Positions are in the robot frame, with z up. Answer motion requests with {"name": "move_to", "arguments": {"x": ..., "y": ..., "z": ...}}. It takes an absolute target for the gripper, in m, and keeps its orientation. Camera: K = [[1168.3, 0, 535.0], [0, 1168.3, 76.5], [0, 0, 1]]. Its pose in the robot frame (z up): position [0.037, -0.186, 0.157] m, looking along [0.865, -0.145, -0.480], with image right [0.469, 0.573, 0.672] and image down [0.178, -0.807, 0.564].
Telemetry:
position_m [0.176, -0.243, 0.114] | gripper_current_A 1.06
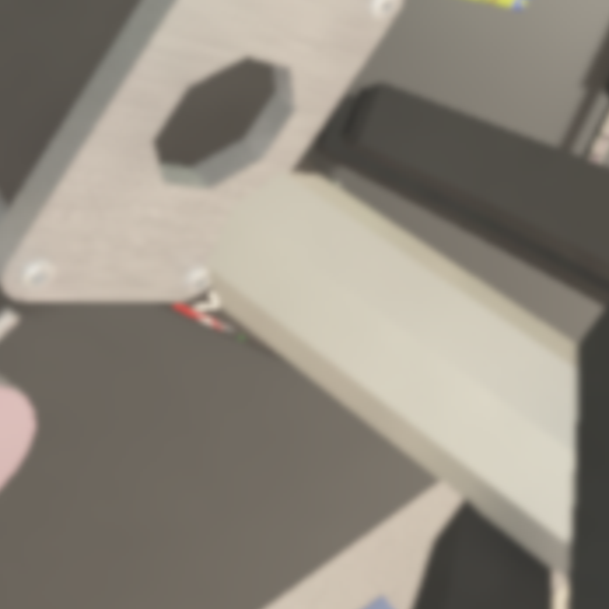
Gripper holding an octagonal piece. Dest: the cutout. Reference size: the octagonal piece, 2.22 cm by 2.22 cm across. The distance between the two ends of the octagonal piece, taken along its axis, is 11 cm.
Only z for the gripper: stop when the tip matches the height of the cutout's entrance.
{"name": "move_to", "arguments": {"x": 0.176, "y": -0.243, "z": 0.092}}
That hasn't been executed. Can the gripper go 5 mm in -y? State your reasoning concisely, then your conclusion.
Now at [0.176, -0.243, 0.114]
Move by [0.000, -0.005, 0.000]
x: 0.176 + 0.000 = 0.176
y: -0.243 - 0.005 = -0.248
z: 0.114 + 0.000 = 0.114
Final answer: {"name": "move_to", "arguments": {"x": 0.176, "y": -0.248, "z": 0.114}}
